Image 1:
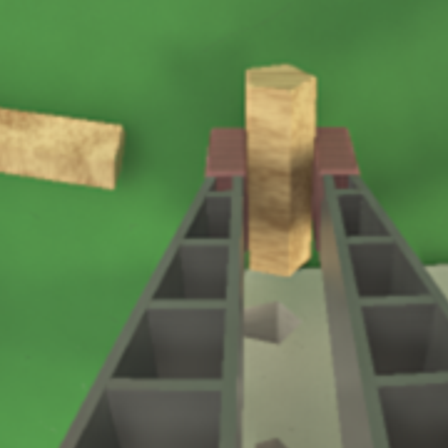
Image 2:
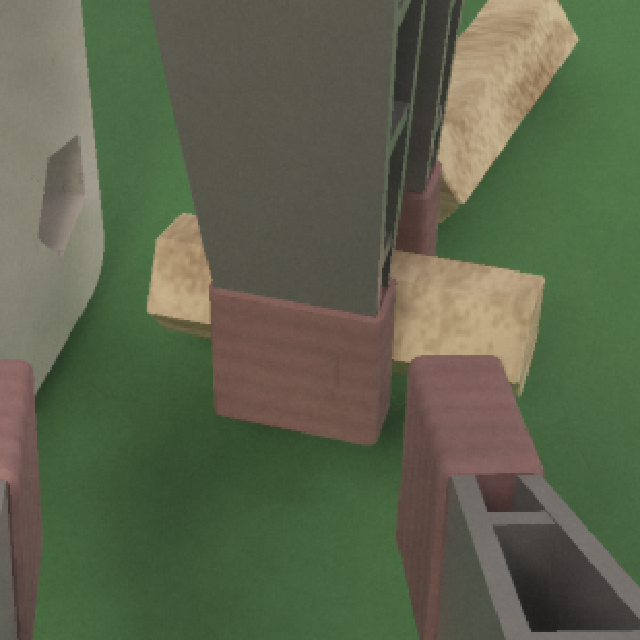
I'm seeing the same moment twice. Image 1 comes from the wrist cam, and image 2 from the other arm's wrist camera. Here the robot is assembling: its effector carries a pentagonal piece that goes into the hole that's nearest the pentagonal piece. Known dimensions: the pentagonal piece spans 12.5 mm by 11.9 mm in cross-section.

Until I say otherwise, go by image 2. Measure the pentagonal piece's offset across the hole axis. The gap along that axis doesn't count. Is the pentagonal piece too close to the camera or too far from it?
Too far
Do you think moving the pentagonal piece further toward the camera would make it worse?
No
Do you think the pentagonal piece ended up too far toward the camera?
No
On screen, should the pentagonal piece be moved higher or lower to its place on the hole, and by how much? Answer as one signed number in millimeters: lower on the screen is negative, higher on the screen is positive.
+6 mm
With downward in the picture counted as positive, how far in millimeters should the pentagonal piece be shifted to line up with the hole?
-6 mm
